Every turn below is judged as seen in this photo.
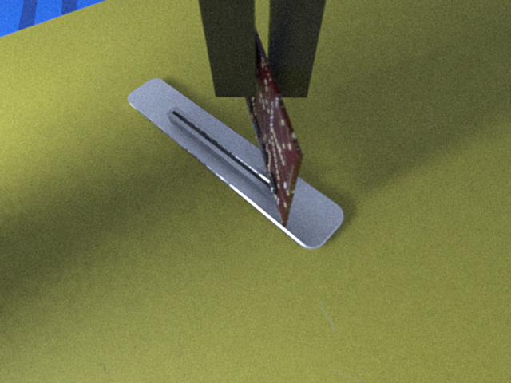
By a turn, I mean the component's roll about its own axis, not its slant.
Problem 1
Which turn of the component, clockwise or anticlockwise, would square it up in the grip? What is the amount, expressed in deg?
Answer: 14° clockwise
